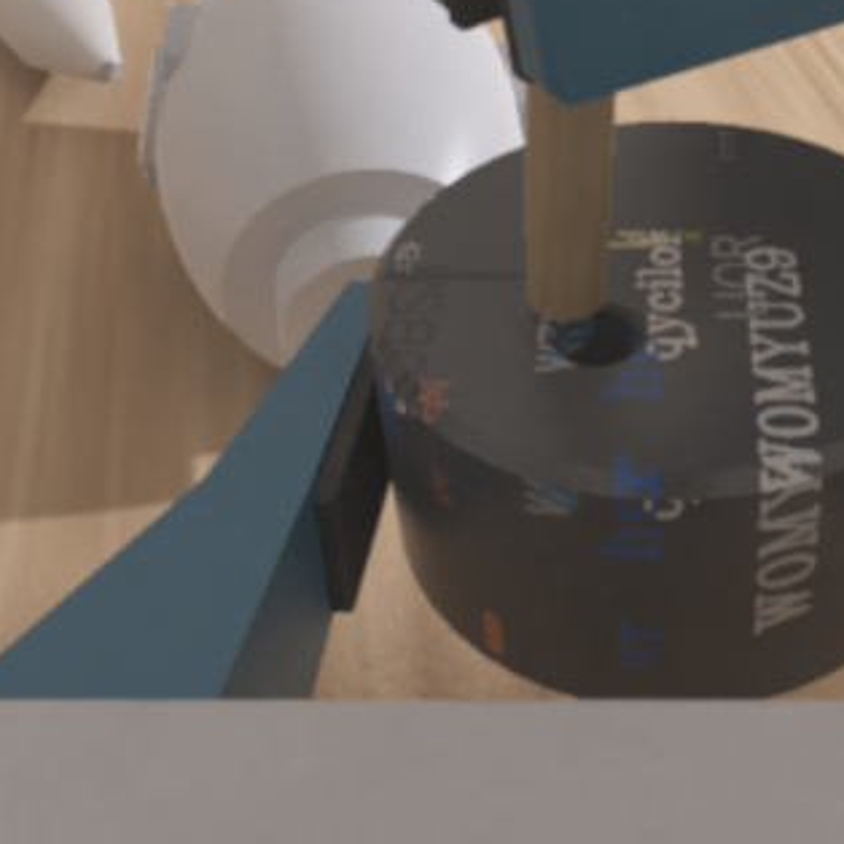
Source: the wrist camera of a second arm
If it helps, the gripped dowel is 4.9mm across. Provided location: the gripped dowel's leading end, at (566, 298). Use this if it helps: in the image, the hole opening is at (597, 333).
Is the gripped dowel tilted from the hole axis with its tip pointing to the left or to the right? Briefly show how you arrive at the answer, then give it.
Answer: Tip at (566, 298)
10 mm back along its center line: (569, 170)
If it were straight, that would be at (559, 159)
The difference has a component of 10.0 px to the right
At about 17.65 px/mm, that's 10.0 / 17.65 = 0.6 mm
Its back end leans asin(0.6 / 10) = 3° that way, so its tip points to the left
So: Left
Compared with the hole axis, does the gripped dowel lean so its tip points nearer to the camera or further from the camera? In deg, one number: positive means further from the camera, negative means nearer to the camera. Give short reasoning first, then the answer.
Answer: Tip at (566, 298)
10 mm back along its center line: (569, 170)
If it were straight, that would be at (559, 159)
The difference has a component of 10.2 px nearer to the camera
At about 9.28 px/mm, that's 10.2 / 9.28 = 1.1 mm
Its back end leans asin(1.1 / 10) = 6° that way, so its tip points further from the camera
So: 6
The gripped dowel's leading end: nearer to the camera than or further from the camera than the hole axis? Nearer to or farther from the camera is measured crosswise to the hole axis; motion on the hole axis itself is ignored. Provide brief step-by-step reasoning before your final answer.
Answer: Tip at (566, 298), hole at (597, 333)
Gap along the axis ≈ 0.4 mm
Pushed straight in, it lands at (566, 303)
Its miss has a component of 31.6 px further from the camera
Scale that way ≈ 10.41 px/mm
Offset = 31.6 / 10.41 = 3.0 mm
So: Further
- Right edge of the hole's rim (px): (640, 330)
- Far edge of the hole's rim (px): (595, 306)
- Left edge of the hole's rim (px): (553, 335)
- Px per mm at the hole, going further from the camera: 10.7
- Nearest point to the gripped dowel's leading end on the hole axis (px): (597, 328)
